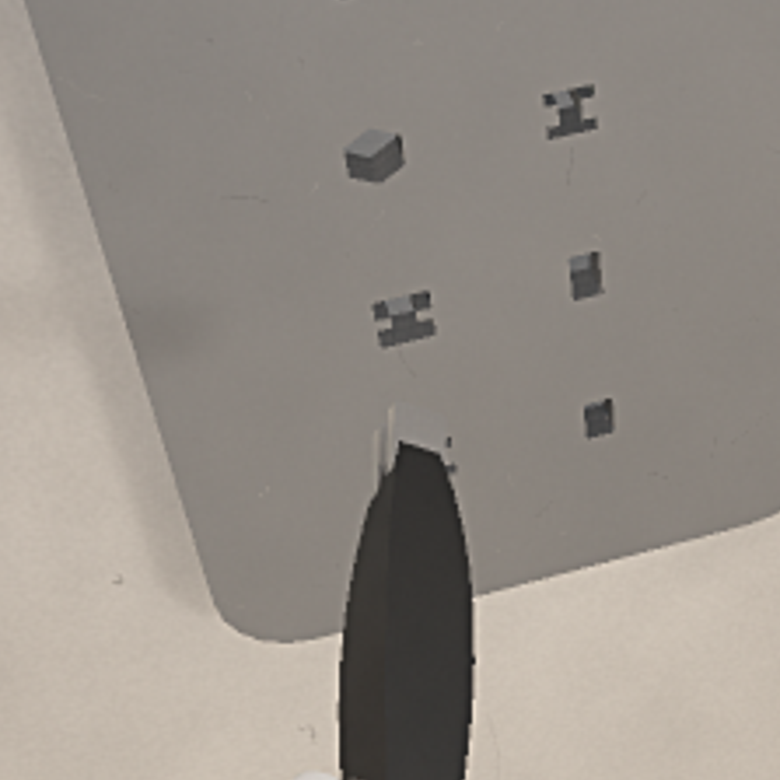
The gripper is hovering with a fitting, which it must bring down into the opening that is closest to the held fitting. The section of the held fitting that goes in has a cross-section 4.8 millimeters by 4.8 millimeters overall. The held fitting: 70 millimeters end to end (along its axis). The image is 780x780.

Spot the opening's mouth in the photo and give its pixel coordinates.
(404, 319)
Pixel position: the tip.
(409, 423)
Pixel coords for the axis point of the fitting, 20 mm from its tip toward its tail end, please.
(406, 600)
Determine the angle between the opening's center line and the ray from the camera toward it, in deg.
38.4
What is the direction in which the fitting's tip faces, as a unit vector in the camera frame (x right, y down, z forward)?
[-0.05, -0.72, 0.70]
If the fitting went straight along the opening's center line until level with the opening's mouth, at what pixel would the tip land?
(371, 312)
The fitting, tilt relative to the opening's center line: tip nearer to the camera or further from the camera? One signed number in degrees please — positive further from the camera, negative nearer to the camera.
-1.2
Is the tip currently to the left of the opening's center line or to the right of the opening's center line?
left
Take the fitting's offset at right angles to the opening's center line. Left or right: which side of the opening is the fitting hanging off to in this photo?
left
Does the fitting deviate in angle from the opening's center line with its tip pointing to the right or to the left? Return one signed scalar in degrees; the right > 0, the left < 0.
13.5
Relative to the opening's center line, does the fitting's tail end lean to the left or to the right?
left
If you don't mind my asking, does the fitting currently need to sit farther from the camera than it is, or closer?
farther
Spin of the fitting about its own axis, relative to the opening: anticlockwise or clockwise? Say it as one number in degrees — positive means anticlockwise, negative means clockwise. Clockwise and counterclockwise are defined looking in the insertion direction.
-31.2
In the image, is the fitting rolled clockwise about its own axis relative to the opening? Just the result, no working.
yes
